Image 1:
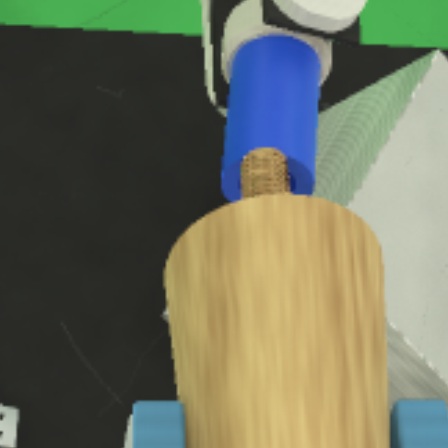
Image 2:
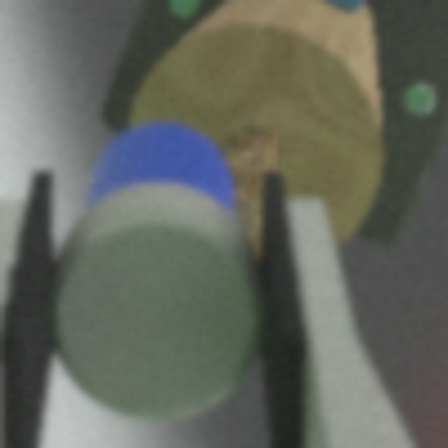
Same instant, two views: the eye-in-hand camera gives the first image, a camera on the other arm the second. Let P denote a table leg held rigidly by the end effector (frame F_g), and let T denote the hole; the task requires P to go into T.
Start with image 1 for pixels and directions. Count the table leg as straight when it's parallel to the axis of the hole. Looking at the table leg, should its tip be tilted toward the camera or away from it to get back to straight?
toward
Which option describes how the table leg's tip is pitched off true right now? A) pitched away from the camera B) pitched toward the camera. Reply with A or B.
A
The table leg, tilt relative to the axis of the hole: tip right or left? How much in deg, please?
6 degrees left
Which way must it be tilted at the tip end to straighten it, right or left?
right
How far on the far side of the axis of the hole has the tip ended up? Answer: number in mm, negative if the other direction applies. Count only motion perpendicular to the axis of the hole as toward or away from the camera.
-6.3
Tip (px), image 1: (263, 163)
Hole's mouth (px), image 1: (267, 184)
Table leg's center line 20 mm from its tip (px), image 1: (272, 278)
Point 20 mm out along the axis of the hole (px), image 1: (258, 310)
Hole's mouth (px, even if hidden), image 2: (160, 192)
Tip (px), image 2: (224, 219)
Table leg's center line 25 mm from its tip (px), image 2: (260, 131)
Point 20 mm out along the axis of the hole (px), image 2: (163, 129)
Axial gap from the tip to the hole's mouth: 1.9 mm
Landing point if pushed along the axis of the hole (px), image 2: (225, 226)
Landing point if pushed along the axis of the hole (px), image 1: (264, 152)
